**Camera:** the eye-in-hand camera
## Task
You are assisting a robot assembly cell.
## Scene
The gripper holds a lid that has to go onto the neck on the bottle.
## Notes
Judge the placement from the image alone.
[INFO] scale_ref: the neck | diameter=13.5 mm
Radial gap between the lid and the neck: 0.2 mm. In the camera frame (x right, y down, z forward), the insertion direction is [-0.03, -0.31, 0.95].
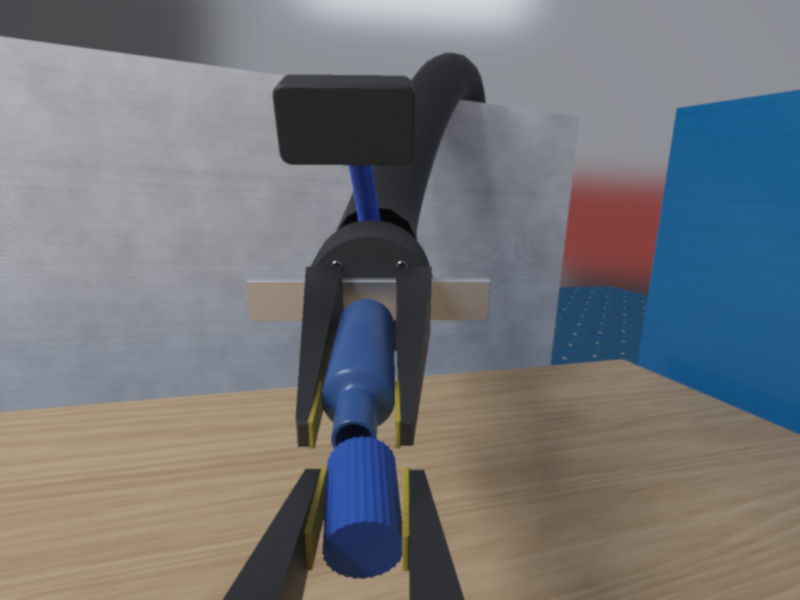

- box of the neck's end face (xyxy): [330, 420, 376, 459]
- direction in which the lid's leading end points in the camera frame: [-0.10, -0.41, 0.91]

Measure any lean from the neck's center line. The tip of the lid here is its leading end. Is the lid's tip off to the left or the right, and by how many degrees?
The left, 5°

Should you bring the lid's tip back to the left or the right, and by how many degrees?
The right, 5°
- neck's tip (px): (353, 440)
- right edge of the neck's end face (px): (376, 442)
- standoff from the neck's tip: 7.4 mm

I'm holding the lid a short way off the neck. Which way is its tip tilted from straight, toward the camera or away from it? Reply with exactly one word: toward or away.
toward

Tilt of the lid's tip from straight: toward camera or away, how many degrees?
Toward, 6°
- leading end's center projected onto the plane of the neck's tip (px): (362, 447)

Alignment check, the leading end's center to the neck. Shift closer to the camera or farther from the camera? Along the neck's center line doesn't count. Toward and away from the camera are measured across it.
closer

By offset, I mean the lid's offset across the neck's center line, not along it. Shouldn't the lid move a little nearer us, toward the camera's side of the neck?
Yes
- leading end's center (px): (361, 463)
